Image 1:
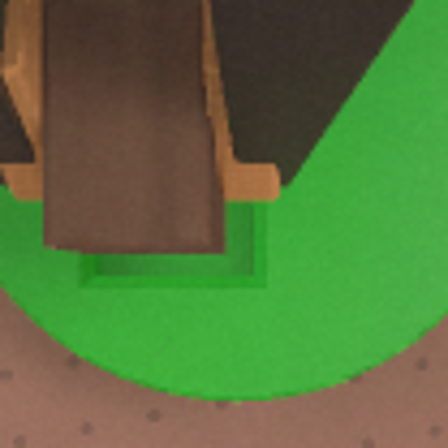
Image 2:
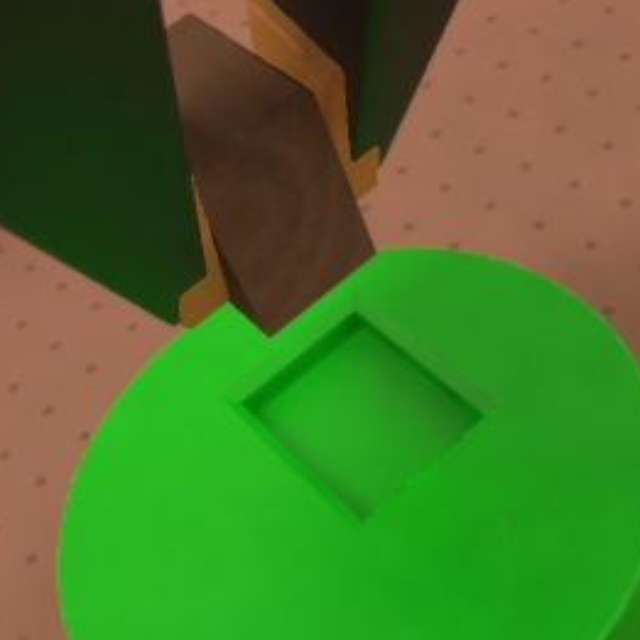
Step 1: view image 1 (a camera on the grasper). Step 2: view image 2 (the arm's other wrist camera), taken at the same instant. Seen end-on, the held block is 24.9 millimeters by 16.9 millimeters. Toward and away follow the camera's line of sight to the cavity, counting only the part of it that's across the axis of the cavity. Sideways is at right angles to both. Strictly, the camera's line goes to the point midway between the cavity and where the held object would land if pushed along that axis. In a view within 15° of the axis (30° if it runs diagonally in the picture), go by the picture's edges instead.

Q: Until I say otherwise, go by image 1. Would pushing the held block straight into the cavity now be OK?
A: Yes. It's lined up and straight, so slide it straight in.
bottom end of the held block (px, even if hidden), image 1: (156,151)
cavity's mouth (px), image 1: (172,167)
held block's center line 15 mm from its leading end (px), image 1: (139,136)
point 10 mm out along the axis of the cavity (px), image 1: (165,160)
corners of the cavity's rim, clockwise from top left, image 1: (92,60), (252,60), (252,274), (94,274)
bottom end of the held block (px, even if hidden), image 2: (269,254)
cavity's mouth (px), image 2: (354,400)
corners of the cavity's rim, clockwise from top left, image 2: (235,394), (351,302), (482,406), (357,513)
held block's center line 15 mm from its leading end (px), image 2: (226,167)
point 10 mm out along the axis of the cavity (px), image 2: (334,359)
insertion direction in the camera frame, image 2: [0.25, 0.58, 0.78]
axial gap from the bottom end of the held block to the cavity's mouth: 32.2 mm
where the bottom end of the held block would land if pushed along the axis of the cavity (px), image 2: (342,402)
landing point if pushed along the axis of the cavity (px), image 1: (182,175)
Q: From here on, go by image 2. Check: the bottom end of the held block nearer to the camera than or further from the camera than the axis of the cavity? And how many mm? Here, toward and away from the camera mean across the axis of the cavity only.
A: 0.7 mm further
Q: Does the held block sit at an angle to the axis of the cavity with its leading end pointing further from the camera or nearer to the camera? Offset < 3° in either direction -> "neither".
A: neither
